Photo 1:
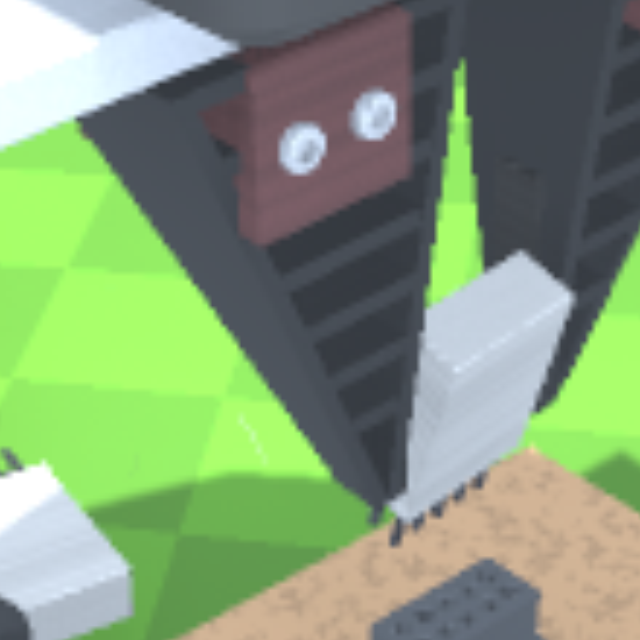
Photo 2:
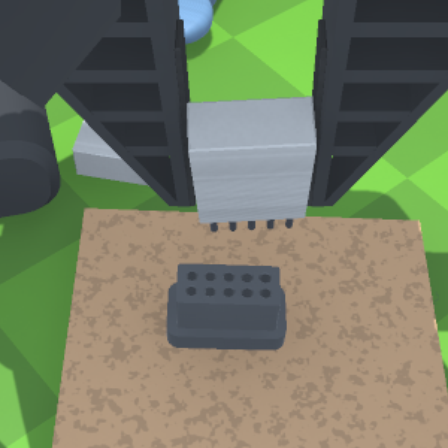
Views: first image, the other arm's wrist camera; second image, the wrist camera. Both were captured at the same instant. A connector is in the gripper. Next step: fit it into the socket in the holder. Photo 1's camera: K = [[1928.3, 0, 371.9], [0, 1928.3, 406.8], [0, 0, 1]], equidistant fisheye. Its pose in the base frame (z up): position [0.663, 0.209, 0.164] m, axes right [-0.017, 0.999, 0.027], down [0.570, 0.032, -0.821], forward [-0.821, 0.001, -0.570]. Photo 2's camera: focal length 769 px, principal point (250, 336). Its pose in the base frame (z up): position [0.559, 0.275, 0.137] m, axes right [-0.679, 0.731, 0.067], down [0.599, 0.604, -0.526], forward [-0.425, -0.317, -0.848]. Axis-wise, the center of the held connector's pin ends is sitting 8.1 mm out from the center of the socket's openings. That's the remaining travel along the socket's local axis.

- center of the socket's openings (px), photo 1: (456, 609)
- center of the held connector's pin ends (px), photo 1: (426, 503)
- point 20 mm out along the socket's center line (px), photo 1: (465, 471)
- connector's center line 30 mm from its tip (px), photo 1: (481, 334)
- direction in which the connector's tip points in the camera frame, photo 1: [-0.17, 0.63, 0.76]
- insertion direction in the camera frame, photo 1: [-0.03, 0.82, 0.57]
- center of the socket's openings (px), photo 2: (228, 284)
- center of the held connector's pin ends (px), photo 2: (251, 218)
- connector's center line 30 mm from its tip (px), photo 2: (251, 137)
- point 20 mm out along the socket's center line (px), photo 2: (233, 214)
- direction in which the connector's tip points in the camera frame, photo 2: [0.00, 0.25, 0.97]
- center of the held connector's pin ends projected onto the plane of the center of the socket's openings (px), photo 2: (248, 245)
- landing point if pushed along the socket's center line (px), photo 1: (423, 556)
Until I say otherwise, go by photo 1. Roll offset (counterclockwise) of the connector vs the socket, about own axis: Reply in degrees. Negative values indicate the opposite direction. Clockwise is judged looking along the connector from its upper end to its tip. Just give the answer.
3
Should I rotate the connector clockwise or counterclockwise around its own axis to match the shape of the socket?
clockwise
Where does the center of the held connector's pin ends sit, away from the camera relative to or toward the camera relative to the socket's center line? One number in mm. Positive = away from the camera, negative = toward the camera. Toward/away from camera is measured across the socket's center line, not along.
9.3
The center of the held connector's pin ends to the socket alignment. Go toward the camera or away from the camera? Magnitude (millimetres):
toward, 9.3 mm
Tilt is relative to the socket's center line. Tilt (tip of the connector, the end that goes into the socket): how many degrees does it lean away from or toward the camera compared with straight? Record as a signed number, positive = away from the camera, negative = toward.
15°
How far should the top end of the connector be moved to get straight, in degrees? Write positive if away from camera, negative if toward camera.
+15°
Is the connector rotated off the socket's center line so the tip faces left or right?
left
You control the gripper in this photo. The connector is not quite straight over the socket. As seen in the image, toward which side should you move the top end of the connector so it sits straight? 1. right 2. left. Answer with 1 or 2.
2
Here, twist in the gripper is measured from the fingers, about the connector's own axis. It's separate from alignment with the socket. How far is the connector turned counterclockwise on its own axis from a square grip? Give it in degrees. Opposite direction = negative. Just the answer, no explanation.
3
